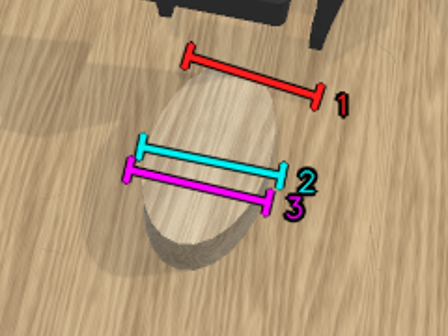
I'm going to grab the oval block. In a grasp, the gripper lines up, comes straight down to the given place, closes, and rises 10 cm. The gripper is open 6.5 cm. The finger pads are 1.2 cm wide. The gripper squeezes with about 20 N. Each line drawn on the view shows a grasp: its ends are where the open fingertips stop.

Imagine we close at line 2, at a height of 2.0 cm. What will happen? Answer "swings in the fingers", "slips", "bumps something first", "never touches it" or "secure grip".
secure grip
